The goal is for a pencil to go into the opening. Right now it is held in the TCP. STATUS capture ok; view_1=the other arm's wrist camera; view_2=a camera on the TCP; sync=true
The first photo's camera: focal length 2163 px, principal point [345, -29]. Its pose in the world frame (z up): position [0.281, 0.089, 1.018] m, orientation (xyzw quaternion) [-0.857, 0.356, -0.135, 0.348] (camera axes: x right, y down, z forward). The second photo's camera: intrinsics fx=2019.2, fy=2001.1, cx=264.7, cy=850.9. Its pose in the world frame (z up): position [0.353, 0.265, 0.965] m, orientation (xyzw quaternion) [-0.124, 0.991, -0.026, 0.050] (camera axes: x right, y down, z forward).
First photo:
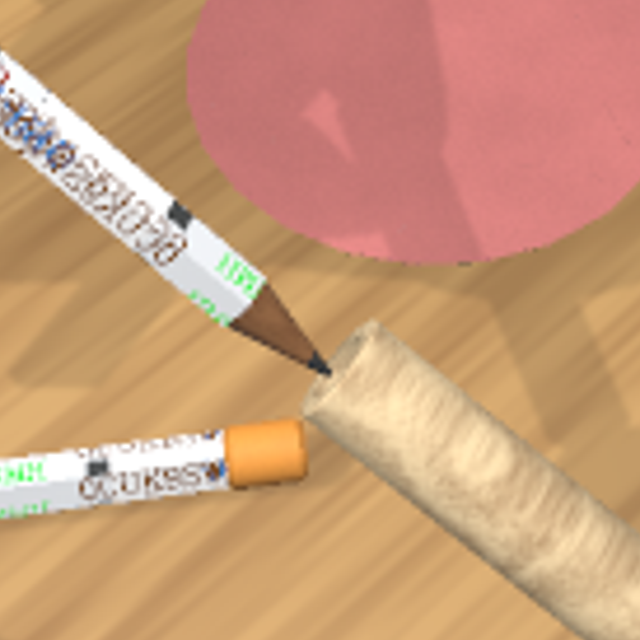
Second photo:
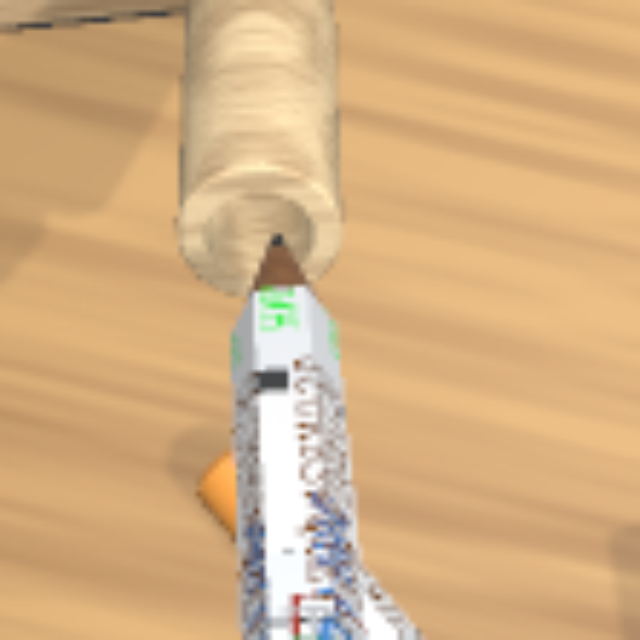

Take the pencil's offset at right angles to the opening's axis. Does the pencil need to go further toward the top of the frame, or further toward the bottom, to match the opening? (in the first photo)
Further toward the top
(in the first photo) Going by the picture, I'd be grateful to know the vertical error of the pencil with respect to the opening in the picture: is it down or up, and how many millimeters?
Down, 1.4 mm
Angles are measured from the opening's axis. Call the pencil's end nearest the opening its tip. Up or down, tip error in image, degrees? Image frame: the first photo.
Down 2°
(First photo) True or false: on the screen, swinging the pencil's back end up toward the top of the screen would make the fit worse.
True
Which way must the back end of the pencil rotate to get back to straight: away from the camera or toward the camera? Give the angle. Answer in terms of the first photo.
Away from the camera, 9°
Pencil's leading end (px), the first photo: [329, 374]
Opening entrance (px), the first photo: [337, 366]
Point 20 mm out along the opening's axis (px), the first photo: [215, 268]
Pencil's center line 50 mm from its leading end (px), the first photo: [35, 122]
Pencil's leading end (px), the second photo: [277, 237]
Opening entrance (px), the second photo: [259, 236]
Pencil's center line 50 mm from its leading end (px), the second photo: [300, 579]
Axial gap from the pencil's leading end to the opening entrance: 0.2 mm
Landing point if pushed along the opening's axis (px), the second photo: [277, 236]
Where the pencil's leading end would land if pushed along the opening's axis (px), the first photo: [331, 376]
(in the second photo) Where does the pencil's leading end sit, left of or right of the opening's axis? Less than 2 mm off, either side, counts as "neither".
neither
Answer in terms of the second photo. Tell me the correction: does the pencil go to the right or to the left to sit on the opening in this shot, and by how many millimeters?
To the left, 1.6 millimeters
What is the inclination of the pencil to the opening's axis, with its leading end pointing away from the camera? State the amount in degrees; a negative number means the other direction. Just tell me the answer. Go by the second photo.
9
